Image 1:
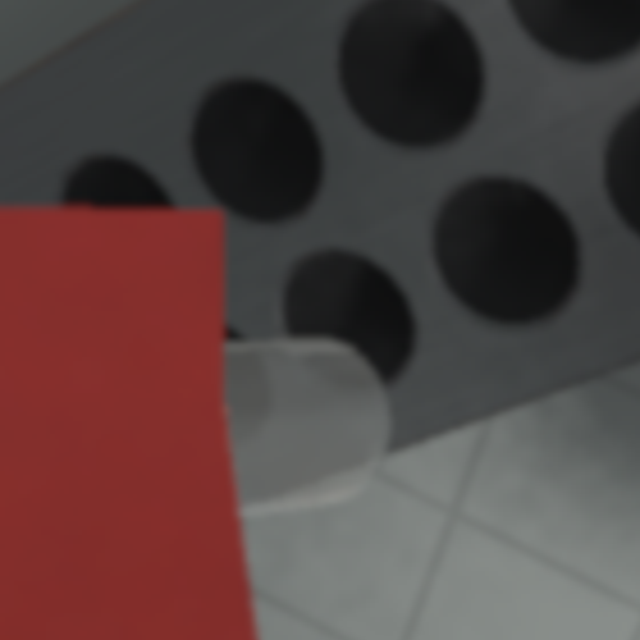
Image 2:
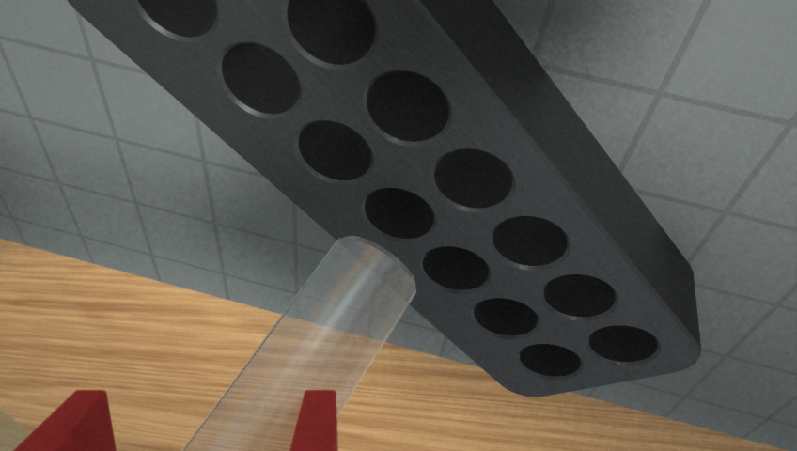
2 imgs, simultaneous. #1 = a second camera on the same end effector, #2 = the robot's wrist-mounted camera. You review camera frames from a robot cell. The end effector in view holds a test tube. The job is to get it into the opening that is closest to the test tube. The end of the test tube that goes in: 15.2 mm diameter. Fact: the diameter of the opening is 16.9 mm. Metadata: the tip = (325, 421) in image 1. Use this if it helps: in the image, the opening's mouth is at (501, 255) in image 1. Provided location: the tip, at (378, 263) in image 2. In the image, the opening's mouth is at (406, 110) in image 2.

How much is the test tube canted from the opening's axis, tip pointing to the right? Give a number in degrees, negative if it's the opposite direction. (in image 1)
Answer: 9
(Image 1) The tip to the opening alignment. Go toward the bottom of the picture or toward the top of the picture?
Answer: up
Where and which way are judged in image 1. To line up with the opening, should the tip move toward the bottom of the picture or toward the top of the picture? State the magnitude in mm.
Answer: up, 3.7 mm
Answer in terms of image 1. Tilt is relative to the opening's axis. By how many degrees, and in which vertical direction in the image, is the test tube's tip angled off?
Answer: 20° down
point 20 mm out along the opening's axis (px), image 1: (429, 323)
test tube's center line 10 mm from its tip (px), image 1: (265, 427)
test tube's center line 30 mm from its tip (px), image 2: (264, 429)
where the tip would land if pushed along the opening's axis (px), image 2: (426, 123)
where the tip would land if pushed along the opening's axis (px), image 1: (472, 280)
